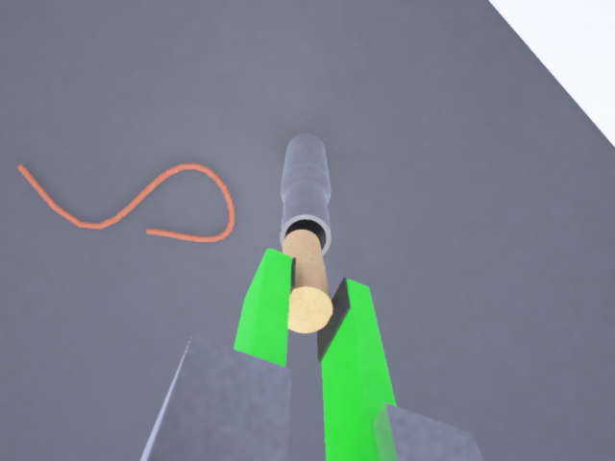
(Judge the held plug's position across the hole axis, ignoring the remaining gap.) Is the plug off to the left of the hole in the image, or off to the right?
It's off to the left.
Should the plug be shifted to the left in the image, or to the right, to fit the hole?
It should be shifted to the right.
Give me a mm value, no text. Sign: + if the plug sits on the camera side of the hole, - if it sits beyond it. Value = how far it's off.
-1.7
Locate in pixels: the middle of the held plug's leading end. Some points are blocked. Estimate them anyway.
(301, 246)
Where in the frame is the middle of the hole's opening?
(305, 238)
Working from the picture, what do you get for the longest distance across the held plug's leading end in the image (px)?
37
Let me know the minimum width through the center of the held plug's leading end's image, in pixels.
34
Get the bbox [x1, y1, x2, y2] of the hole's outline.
[284, 219, 326, 257]
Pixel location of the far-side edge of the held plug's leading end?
(301, 263)
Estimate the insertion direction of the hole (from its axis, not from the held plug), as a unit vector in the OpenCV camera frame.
[0.00, -0.40, 0.92]
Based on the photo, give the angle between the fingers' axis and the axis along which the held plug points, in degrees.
2
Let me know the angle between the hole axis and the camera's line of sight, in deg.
24
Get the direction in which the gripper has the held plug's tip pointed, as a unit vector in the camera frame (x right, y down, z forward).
[-0.04, -0.41, 0.91]
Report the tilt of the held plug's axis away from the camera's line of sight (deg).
25
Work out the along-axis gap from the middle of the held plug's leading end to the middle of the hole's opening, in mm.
2.9
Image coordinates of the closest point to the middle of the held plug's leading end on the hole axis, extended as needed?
(305, 242)
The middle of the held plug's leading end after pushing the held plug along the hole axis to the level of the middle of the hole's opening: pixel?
(301, 243)
